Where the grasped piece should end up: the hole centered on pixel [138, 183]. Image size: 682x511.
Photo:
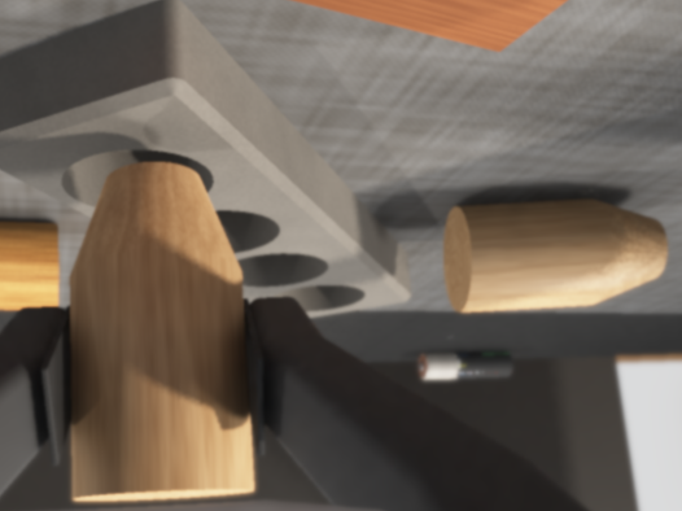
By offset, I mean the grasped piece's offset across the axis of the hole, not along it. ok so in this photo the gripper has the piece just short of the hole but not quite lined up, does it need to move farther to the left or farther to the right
farther to the left

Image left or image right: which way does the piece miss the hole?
Image right

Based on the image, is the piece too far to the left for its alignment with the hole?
No

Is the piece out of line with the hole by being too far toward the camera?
Yes

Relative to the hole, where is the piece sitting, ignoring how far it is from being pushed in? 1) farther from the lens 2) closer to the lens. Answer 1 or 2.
2
